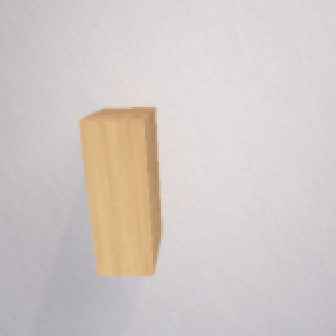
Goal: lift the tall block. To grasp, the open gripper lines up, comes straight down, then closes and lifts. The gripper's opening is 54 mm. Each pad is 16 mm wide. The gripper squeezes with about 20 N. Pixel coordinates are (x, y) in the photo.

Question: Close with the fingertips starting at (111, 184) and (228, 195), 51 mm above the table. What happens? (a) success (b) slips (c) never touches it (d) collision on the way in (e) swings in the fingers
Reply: d
